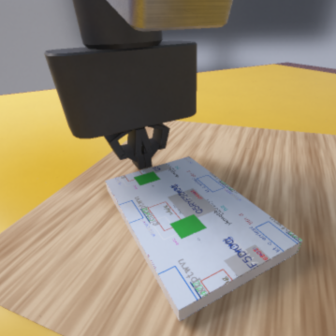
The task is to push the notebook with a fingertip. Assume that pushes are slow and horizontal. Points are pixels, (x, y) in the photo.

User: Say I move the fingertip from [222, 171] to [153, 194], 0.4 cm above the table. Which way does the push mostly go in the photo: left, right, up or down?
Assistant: left

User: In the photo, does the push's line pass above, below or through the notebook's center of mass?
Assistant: Above it

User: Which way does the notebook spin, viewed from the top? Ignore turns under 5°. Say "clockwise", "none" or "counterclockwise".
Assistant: counterclockwise
